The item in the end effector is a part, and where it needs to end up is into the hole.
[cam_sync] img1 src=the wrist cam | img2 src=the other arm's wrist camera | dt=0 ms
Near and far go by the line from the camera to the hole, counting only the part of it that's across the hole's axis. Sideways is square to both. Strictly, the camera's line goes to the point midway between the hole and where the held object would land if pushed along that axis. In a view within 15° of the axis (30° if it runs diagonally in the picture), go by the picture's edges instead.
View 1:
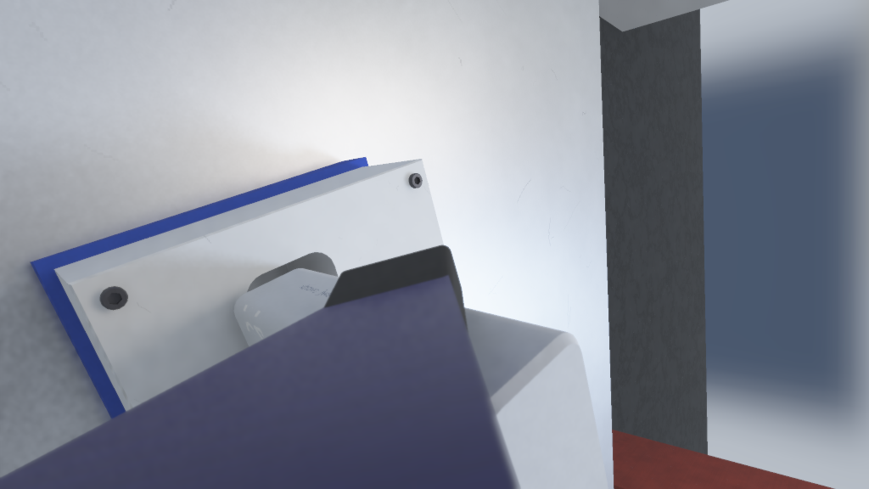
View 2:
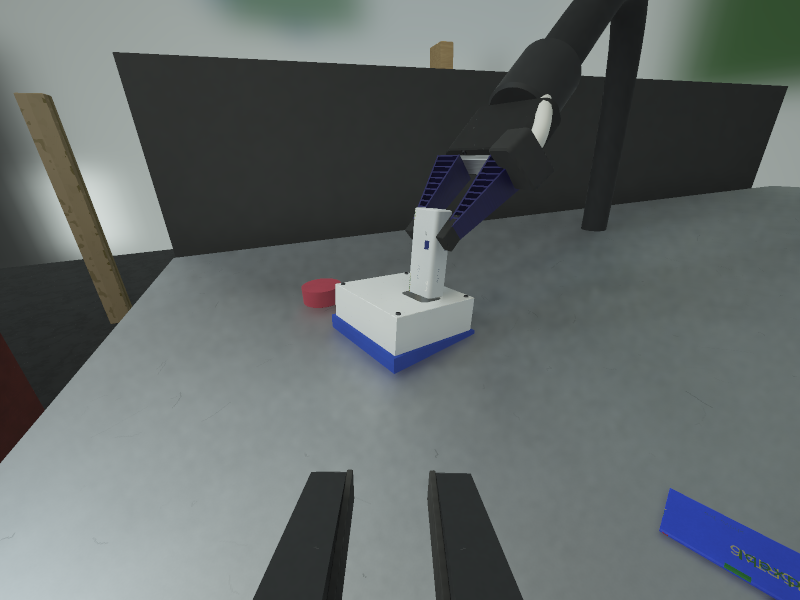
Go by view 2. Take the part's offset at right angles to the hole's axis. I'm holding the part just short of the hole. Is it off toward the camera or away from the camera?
It's off away from the camera.

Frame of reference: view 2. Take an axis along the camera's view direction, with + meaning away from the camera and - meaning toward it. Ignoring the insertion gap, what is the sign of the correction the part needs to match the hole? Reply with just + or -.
-

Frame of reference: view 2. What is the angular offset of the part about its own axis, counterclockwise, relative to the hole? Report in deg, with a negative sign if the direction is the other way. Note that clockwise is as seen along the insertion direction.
2.3

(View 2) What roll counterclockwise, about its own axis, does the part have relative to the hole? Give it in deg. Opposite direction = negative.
2.3

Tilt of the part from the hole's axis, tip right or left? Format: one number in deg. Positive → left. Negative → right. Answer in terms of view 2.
0.7

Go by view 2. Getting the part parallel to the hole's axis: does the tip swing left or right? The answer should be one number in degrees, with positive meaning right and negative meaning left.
0.7

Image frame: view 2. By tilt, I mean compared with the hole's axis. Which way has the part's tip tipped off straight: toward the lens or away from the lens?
Toward the lens, by 1.9°.
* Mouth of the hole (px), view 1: [308, 323]
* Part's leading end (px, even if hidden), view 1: [290, 333]
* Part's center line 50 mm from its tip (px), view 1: [415, 396]
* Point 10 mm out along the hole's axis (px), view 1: [327, 330]
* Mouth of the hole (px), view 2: [420, 295]
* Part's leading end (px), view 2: [425, 294]
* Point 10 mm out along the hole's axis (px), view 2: [421, 285]
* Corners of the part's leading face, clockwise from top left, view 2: [408, 291], [422, 289], [442, 296], [428, 299]
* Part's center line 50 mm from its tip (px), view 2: [430, 241]
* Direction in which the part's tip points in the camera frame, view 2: [-0.07, 0.95, 0.30]
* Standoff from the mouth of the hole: 0.6 mm
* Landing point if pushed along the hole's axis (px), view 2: [425, 294]
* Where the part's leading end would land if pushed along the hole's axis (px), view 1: [289, 333]

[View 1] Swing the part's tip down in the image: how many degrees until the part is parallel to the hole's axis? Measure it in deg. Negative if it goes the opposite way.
1.9

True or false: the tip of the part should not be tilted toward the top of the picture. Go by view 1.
True
